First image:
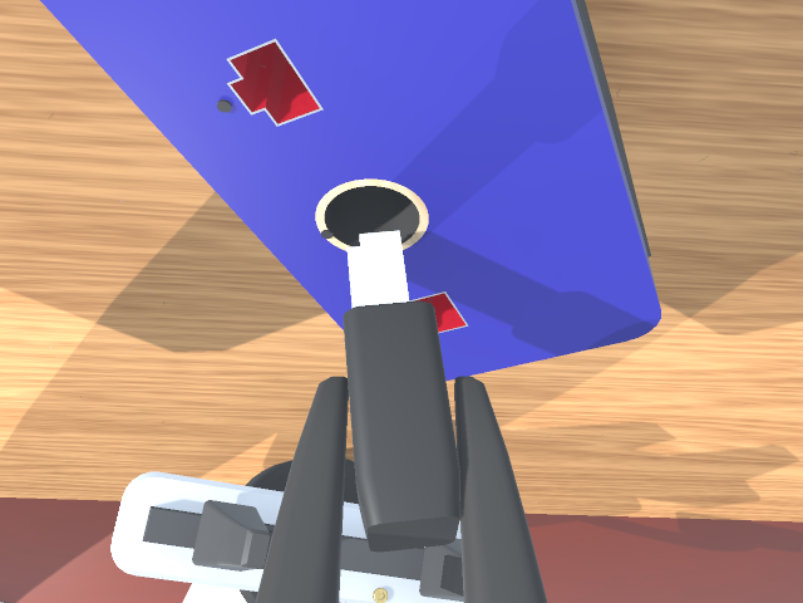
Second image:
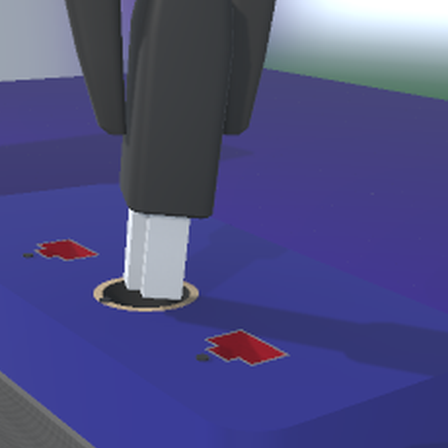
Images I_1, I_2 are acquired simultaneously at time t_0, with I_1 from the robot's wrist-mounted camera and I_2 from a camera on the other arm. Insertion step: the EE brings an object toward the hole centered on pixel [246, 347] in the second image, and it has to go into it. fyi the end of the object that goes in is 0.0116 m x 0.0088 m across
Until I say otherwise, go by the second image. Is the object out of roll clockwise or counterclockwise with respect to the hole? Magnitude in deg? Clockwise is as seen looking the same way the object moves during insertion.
24.1° clockwise
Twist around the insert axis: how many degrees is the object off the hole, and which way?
24.1°, clockwise
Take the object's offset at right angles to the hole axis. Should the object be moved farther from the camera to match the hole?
No
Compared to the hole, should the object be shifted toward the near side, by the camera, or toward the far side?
Toward the near side, 19.9 mm.
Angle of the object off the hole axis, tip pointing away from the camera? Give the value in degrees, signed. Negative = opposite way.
1.8
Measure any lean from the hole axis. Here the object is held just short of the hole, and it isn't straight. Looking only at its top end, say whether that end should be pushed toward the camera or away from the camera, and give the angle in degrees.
Away from the camera, 1.8°
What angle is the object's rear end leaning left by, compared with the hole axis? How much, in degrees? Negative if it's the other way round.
-6.6
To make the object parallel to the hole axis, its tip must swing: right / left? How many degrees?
6.6° right
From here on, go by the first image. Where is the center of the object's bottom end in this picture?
[380, 252]
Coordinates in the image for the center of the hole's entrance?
[439, 313]
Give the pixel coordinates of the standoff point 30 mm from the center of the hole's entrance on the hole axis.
[444, 457]
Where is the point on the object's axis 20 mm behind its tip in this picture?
[392, 356]
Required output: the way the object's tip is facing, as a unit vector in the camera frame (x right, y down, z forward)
[-0.11, -0.84, 0.54]
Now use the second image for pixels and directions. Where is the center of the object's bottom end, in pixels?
[157, 286]
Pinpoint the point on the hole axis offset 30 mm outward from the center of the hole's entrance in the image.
[250, 154]
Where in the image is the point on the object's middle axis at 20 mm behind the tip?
[167, 172]
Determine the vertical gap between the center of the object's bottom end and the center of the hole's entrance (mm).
2.9
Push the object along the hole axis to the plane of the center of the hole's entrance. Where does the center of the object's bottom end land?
[157, 302]
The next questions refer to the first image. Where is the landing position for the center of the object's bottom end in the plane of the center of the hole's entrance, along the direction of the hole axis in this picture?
[380, 239]
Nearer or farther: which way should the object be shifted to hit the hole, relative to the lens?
Farther
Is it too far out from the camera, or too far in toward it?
Too far in toward the camera, 22.5 mm.
